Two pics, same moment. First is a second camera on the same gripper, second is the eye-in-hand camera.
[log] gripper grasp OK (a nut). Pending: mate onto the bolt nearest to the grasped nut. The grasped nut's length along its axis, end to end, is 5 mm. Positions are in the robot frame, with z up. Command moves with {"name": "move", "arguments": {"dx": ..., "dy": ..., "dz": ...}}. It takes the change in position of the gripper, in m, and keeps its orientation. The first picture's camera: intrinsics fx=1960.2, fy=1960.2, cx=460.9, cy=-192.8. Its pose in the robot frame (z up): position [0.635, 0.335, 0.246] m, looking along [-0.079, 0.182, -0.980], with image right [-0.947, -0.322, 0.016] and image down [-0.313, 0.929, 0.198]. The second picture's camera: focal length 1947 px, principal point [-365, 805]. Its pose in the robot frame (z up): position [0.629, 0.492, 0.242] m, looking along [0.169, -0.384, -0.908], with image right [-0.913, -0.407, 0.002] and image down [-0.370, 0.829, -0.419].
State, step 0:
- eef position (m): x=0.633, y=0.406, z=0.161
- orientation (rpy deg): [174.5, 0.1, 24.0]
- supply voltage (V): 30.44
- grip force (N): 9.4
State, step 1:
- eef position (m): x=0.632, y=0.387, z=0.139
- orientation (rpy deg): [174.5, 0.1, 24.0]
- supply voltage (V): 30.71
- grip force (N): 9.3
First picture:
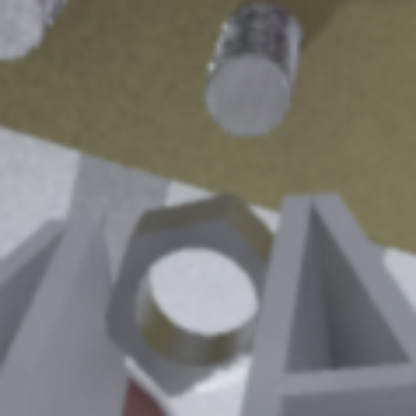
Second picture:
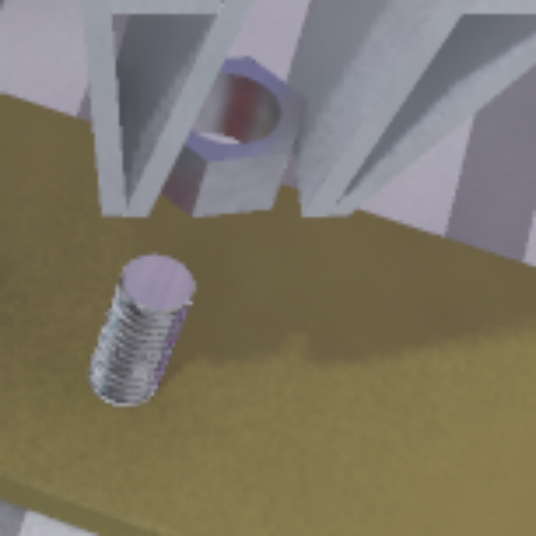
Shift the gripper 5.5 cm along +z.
{"name": "move", "arguments": {"dx": 0.000, "dy": 0.000, "dz": 0.055}}
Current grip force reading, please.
9.3 N
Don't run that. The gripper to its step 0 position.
{"name": "move", "arguments": {"dx": 0.001, "dy": 0.019, "dz": 0.022}}
